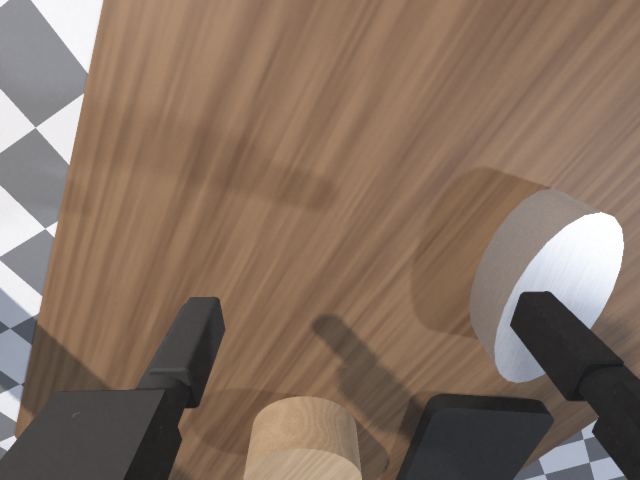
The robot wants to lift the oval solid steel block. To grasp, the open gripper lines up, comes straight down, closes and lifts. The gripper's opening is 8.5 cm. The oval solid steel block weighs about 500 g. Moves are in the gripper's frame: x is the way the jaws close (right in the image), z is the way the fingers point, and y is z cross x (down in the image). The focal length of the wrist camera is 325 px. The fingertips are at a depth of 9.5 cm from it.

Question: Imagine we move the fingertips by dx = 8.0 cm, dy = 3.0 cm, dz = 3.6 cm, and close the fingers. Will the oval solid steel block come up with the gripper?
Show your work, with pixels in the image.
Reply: Open fingertips: [439, 310] and [635, 306]
Their height above the table: 1.5 cm
Way in: clear.
The fingers overlap it by 1.0 cm from their tips.
Width at the pads: 3.8 cm
Once gripped, the pads press on it head-on.
Weight: about 500 g
Center of mass: [533, 291], 0.7 cm horizontally from the middle of where it's gripped
The pads can hold that.
Answer: Yes.

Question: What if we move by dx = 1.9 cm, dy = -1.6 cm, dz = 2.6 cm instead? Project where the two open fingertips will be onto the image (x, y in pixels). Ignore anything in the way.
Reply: [292, 225] and [541, 221]

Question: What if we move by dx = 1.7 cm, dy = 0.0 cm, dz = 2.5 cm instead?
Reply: [288, 267] and [524, 263]

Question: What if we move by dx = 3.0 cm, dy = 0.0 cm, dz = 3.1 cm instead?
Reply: [323, 257] and [549, 253]

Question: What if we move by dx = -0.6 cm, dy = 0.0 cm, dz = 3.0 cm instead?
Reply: [228, 260] and [455, 256]

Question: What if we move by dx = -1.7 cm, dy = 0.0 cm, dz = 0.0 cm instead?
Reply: [164, 315] and [455, 310]

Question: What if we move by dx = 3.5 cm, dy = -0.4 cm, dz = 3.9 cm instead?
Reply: [335, 237] and [551, 234]

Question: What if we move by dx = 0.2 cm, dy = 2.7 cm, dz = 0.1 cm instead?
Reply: [242, 376] and [497, 371]

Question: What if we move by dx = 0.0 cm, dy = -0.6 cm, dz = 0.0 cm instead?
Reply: [219, 297] and [519, 292]
